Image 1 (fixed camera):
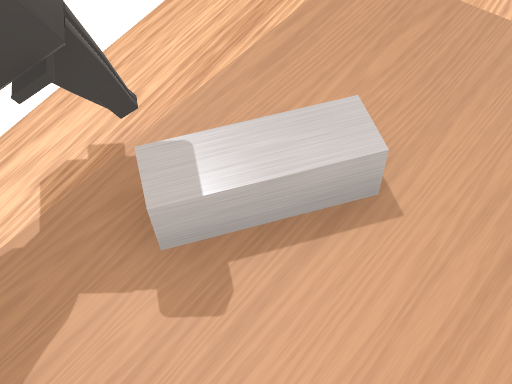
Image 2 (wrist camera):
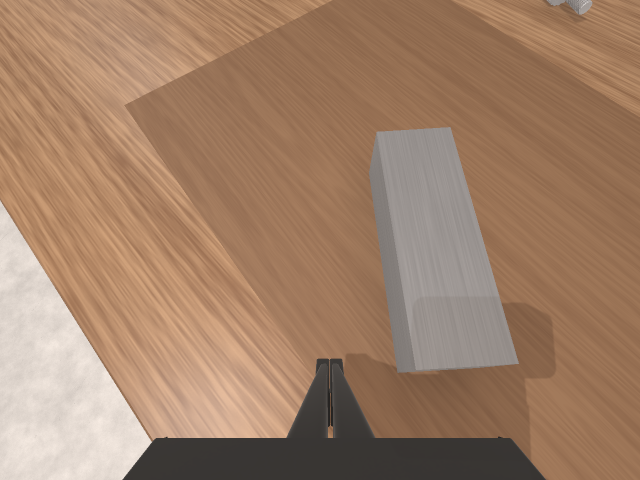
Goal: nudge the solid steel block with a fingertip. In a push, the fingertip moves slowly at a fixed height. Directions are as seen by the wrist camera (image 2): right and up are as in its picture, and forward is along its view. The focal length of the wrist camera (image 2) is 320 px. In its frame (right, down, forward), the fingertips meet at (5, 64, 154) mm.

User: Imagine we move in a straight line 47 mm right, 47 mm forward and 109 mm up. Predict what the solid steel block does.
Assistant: It slides, and turns clockwise by about 10° (seen from above).

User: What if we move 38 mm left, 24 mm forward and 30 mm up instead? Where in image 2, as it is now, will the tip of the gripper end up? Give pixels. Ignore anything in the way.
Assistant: (259, 301)
